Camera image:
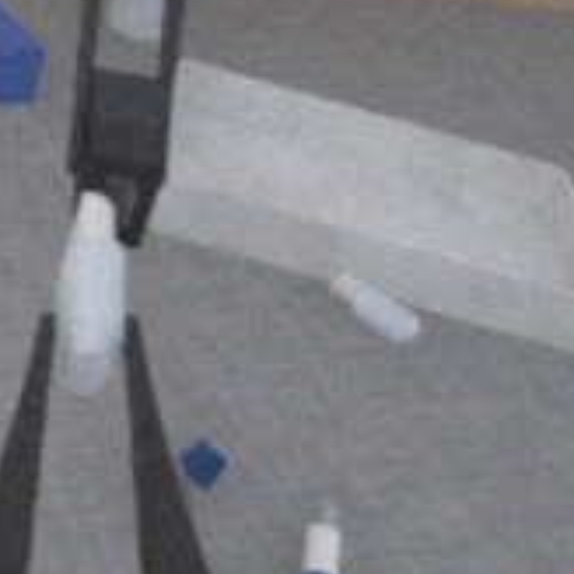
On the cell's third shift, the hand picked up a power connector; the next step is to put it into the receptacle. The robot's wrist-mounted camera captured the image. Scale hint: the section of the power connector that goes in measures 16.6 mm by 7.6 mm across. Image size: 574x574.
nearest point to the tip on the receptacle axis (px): [116, 235]
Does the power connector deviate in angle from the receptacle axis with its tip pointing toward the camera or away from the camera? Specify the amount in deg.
0 degrees
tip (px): [91, 220]
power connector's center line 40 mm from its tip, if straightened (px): [87, 348]
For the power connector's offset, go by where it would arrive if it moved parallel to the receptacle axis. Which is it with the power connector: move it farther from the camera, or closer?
Move it farther from the camera, 4.7 mm.
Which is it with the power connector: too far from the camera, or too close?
Too close to the camera, 4.7 mm.
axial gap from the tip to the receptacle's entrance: 11.5 mm
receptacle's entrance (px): [116, 204]
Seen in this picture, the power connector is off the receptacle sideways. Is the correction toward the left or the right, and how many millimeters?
Toward the right, 6.0 mm
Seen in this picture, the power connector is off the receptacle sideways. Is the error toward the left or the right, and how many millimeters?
Toward the left, 6.0 mm
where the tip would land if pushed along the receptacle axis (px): [92, 189]
